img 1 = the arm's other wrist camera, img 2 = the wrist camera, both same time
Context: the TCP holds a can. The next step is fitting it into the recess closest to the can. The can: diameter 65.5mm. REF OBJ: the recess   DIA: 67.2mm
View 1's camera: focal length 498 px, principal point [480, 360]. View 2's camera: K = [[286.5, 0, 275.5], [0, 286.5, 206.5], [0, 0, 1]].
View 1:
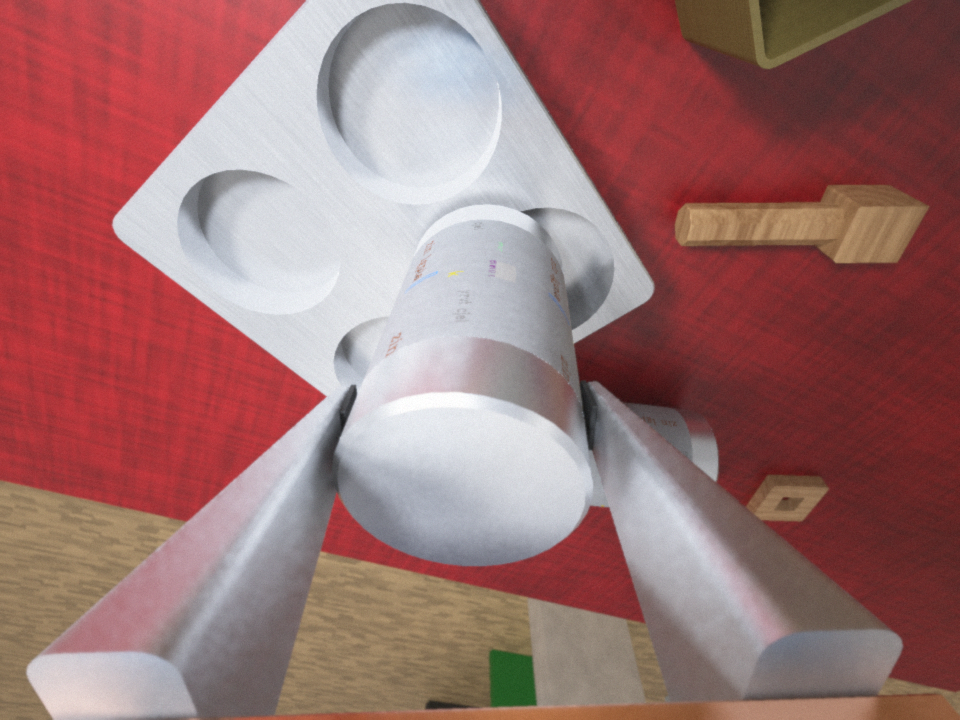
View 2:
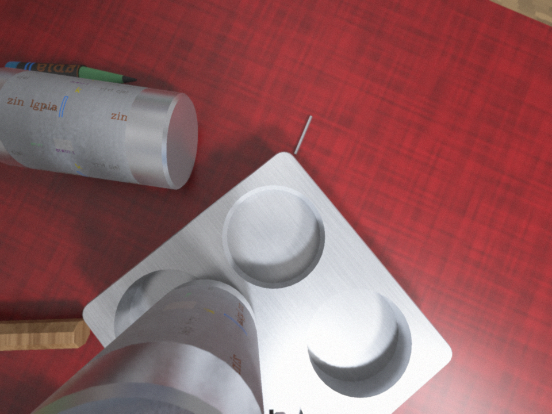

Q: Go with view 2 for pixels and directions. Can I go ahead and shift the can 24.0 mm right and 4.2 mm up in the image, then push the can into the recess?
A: Not yet. That move goes the wrong way. Swing the can's back end 5 degrees left, pivoting on its leading end. Move the can 24.0 mm left and 4.2 mm up in the image. Then push it straight in.
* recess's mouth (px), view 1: [539, 279]
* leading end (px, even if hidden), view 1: [487, 276]
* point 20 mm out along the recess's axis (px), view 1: [545, 302]
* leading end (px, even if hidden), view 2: [203, 332]
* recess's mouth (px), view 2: [167, 322]
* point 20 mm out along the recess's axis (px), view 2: [154, 334]
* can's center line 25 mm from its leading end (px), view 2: [196, 350]
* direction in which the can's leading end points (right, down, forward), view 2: [-0.10, 0.06, 0.99]
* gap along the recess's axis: 5.6 mm
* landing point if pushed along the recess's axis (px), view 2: [205, 329]
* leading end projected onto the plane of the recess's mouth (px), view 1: [487, 270]

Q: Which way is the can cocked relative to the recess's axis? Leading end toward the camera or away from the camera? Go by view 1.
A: away

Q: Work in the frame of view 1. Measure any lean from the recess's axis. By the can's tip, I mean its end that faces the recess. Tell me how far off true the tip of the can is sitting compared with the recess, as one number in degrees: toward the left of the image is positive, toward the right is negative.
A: -5°

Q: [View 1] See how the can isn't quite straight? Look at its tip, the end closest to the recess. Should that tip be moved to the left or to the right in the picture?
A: Left
